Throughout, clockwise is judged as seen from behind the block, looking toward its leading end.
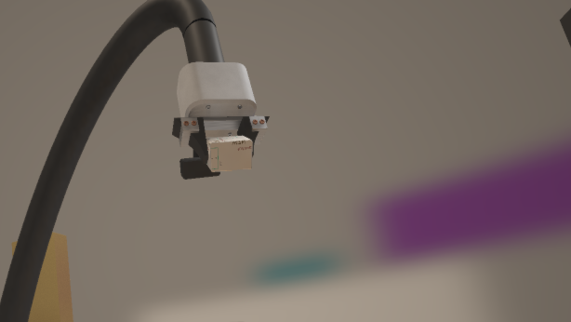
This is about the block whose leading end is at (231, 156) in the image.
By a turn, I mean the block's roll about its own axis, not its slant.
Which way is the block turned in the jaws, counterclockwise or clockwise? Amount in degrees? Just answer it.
clockwise, 3.4°
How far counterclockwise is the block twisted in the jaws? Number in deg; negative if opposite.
-3.4
